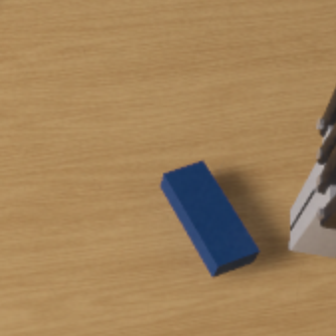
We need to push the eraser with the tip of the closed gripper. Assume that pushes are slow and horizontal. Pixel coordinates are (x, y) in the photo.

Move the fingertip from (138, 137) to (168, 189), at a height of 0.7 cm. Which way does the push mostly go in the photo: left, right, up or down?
down

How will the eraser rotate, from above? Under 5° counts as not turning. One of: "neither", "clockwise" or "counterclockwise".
counterclockwise
